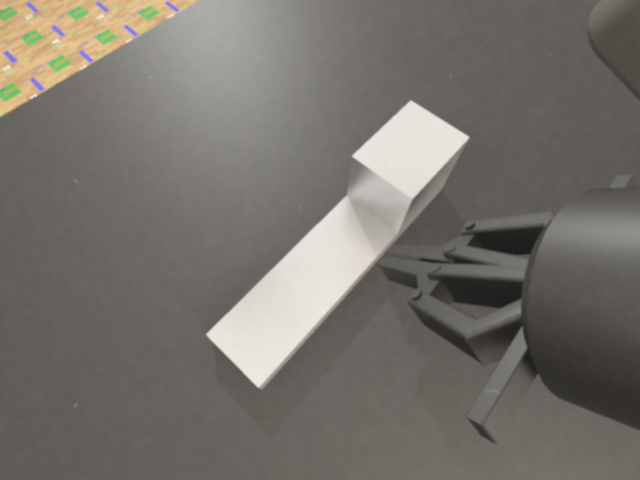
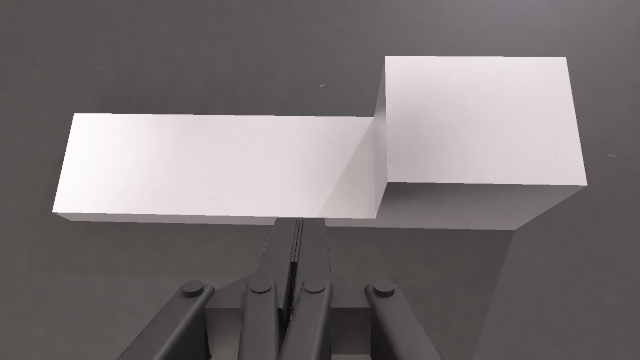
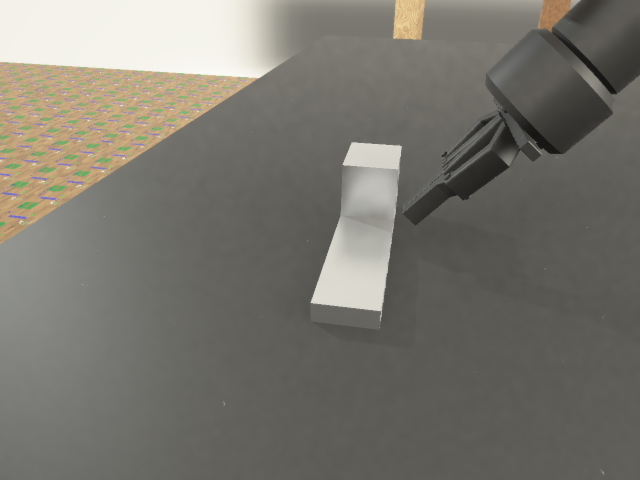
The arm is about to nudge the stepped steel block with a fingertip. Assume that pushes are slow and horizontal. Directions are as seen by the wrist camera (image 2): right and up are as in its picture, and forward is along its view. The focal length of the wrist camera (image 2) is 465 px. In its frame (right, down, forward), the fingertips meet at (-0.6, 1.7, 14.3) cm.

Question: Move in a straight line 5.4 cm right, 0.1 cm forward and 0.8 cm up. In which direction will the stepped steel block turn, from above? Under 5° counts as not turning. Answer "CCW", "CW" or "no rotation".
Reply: no rotation

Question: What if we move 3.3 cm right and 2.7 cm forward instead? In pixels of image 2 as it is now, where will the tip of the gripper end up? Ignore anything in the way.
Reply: (394, 227)

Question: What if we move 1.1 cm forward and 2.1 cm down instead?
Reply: (303, 295)

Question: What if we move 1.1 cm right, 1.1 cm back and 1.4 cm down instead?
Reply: (338, 291)

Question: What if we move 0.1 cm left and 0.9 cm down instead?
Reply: (296, 266)
